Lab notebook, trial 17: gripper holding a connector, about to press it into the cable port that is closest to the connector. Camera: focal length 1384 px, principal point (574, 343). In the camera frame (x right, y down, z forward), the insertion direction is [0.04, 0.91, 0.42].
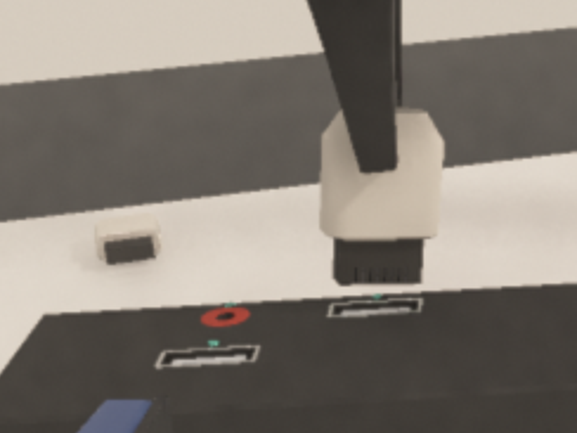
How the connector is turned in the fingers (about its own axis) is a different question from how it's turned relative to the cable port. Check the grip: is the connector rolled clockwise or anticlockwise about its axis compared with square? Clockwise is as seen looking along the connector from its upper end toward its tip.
anticlockwise
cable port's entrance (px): (375, 307)
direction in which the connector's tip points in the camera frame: [-0.08, 0.96, 0.28]

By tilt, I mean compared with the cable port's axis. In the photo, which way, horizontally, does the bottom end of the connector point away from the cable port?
Left

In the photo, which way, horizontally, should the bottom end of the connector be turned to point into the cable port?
Right

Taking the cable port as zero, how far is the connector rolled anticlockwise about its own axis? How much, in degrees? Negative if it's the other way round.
19.0
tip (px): (377, 281)
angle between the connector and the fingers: 13.9°
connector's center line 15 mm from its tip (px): (380, 212)
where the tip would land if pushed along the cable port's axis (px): (379, 303)
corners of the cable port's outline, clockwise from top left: (333, 304), (419, 299), (417, 311), (330, 316)
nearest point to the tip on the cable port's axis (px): (373, 286)

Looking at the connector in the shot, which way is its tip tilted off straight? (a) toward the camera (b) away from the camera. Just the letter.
a

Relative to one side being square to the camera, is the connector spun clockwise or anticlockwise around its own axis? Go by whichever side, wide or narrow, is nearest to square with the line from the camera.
anticlockwise
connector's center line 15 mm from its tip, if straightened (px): (369, 215)
